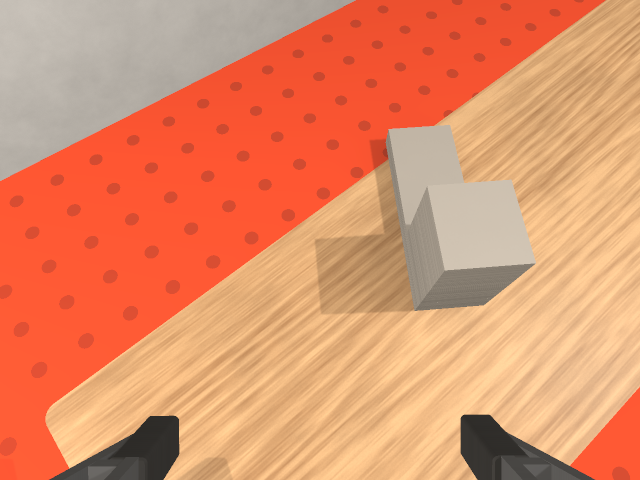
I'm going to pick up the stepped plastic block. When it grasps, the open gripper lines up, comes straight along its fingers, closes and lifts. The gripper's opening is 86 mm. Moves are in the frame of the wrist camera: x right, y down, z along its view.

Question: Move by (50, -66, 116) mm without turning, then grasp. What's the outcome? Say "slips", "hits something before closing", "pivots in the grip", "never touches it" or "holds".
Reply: hits something before closing

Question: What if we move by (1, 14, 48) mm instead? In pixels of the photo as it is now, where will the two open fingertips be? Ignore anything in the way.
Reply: (217, 420) and (425, 419)
